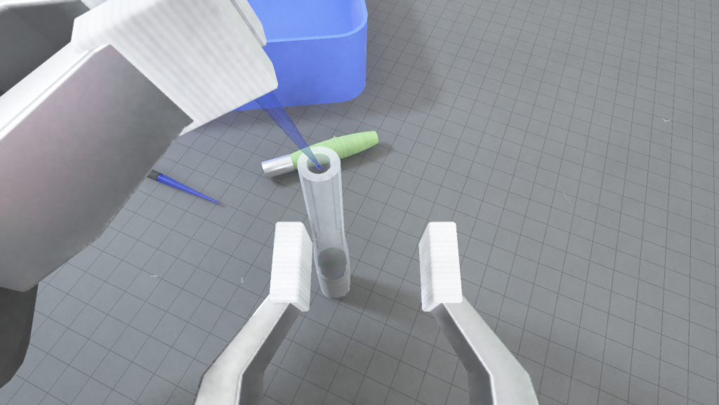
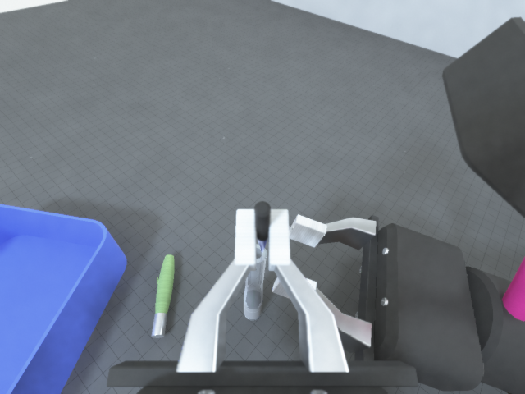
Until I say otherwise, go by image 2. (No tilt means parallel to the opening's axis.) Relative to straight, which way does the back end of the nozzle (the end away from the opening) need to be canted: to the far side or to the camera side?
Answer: Far side

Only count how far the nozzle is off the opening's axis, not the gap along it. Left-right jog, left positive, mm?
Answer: 3.5 mm

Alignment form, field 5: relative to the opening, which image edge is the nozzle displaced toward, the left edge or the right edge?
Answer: Right edge
